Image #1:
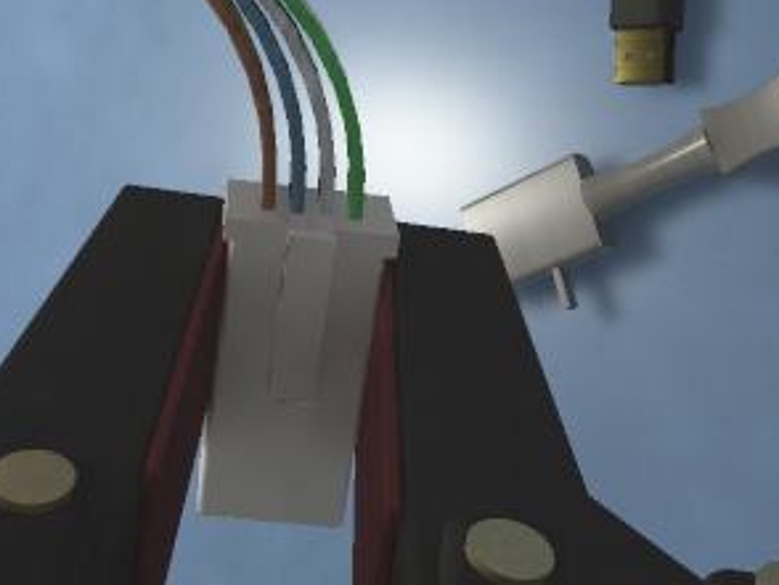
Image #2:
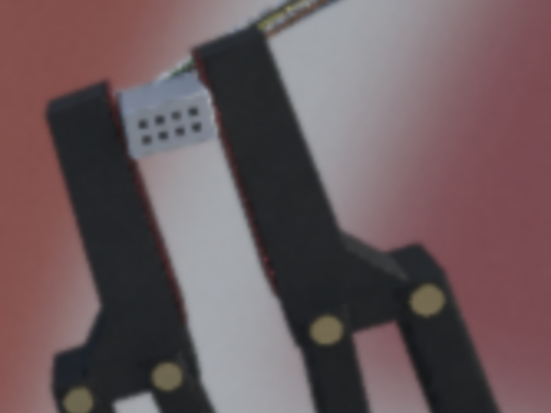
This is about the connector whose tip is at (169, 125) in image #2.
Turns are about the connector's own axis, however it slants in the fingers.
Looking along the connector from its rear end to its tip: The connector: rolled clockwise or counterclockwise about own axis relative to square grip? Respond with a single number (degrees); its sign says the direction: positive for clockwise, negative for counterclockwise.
-6
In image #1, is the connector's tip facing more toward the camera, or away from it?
Away
